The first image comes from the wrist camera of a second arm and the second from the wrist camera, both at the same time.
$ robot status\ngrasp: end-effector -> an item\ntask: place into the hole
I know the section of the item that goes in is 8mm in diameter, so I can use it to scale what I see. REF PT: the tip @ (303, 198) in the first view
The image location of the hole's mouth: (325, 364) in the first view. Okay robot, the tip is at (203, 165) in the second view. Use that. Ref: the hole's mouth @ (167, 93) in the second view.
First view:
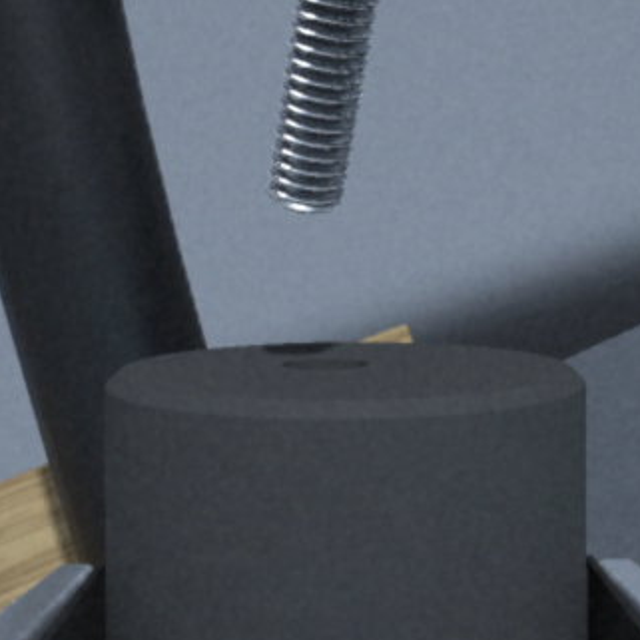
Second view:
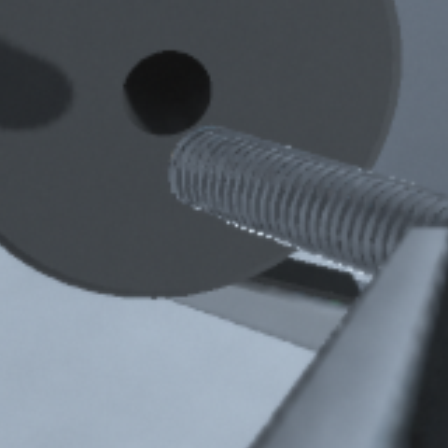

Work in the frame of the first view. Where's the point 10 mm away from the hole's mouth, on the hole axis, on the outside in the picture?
(325, 269)
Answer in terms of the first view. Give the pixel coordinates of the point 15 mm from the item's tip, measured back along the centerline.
(327, 55)
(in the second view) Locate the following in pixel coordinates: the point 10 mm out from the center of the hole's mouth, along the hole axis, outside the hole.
(168, 114)
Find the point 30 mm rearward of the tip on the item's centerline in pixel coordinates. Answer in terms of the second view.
(396, 231)
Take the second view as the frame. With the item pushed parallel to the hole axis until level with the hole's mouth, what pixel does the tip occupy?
(196, 121)
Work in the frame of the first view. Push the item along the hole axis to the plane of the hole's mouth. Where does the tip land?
(304, 369)
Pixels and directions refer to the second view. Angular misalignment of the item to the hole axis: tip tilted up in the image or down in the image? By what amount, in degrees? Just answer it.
Down, 0.8°
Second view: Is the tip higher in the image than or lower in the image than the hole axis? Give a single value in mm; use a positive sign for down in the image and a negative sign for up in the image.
3.4
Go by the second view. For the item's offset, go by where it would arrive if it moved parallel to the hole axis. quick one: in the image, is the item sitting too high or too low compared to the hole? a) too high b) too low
b
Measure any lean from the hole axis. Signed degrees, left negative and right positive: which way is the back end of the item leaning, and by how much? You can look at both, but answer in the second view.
+28.0°
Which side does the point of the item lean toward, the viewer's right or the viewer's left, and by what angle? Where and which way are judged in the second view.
The viewer's left, 28.0°
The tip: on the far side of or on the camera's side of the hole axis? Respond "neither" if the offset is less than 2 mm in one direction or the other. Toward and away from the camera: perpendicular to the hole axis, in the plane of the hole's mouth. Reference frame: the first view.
Camera's side
